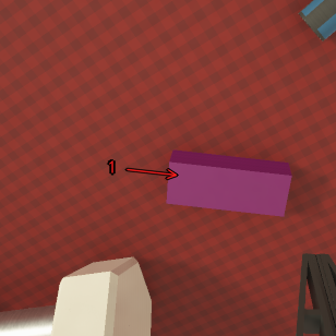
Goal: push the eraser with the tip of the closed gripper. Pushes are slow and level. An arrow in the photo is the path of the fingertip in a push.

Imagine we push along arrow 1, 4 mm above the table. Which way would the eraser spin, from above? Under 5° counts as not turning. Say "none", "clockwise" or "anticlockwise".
none
